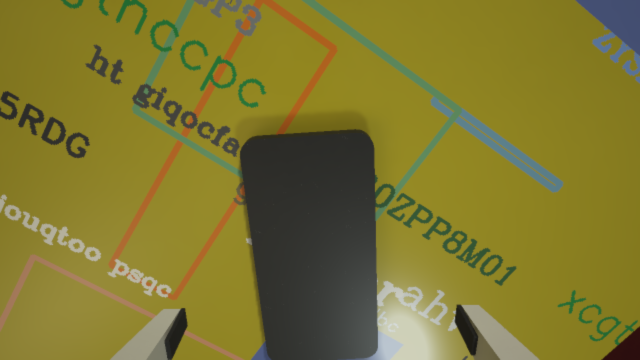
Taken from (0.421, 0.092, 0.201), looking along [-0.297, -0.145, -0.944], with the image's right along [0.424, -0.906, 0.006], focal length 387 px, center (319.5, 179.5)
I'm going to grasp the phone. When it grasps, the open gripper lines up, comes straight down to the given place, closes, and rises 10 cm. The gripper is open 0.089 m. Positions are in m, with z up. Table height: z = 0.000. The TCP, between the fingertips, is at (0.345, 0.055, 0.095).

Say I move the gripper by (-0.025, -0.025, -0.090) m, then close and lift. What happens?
A finger hits the phone on the way in.
